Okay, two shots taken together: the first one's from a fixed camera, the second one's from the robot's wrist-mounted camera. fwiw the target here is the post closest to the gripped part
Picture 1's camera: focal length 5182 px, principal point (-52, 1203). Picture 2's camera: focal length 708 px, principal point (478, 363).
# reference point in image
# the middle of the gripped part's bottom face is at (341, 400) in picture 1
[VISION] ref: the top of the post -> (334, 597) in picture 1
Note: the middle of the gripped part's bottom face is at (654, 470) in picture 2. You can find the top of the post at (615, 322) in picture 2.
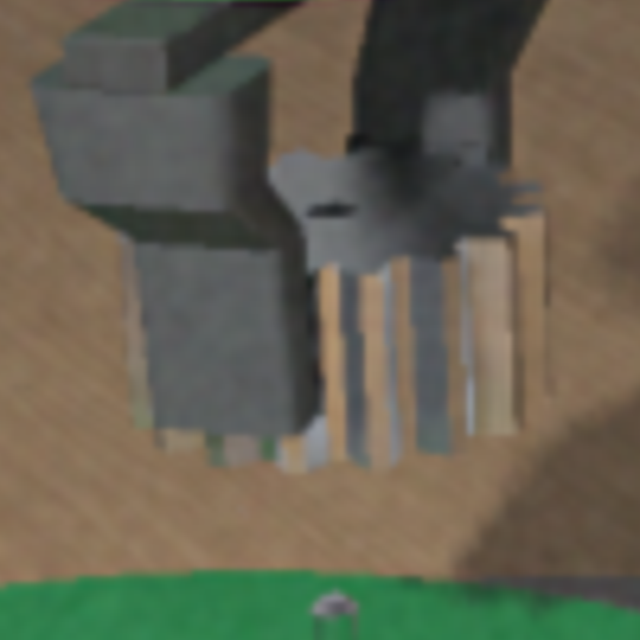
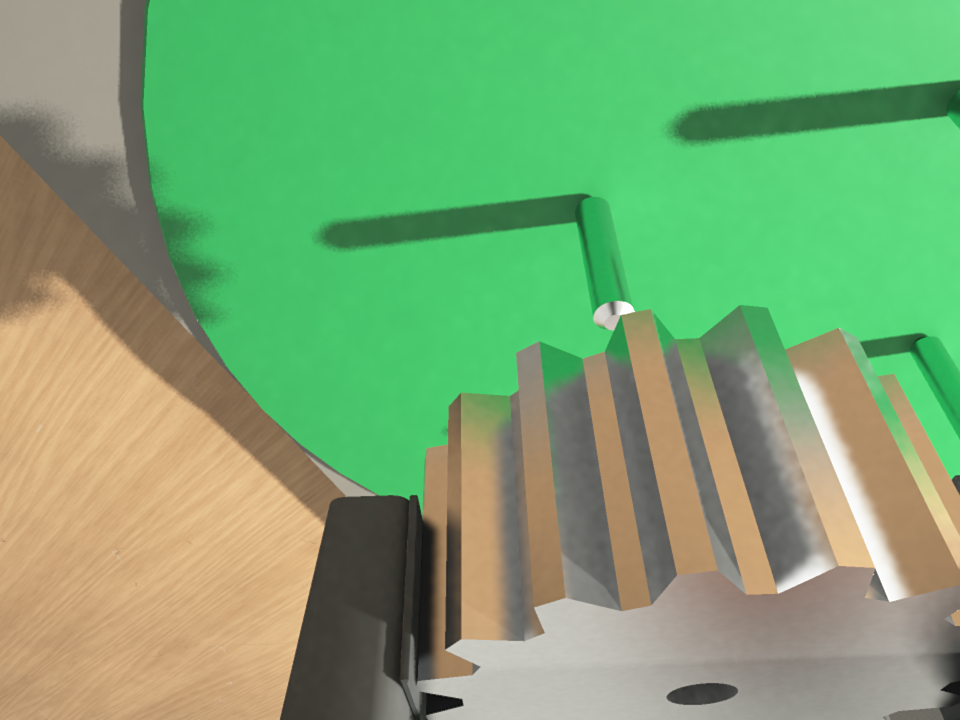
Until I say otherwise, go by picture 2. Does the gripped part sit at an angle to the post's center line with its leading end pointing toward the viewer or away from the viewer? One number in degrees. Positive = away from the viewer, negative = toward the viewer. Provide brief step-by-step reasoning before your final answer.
If it were straight, the gripped part would be seen about 58° from end-on
It's seen about 58° from end-on
Its back end leans 58 - 58 = 0°
Answer: 0
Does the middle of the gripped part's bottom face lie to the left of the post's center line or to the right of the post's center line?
right
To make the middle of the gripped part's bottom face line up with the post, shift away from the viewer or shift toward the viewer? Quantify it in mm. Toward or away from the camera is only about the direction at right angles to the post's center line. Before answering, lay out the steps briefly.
Picture 2: leading end at (654, 470), post at (615, 322)
Picture 1: leading end at (341, 400), post at (334, 597)
Let g be the gap along the axis, d the offset away from picture 2's camera, and s the offset to the right in picture 2
s ≈ 0.9 mm
In picture 2 it looks 16.9 mm out along the axis: 0.72 g + 0.69 d = 16.9
In picture 1 it looks 2.2 mm across the axis (right is positive): -0.98 d - 0.19 s = 2.2
Solving: g = 25.8 mm, d = -2.4 mm
Answer: away, 2.4 mm
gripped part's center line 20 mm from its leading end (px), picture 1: (332, 238)
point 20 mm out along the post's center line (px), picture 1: (325, 442)
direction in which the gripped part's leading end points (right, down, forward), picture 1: [0.09, 0.88, 0.46]
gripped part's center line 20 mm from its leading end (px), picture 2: (693, 655)
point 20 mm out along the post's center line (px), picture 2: (639, 442)
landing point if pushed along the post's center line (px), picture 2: (619, 309)
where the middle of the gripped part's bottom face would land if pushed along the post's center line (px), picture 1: (352, 600)
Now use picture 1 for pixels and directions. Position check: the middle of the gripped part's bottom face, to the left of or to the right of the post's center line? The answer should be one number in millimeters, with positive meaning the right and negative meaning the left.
2.2
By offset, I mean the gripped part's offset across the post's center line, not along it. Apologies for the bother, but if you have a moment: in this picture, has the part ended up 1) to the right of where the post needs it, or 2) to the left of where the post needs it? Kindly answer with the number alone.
1
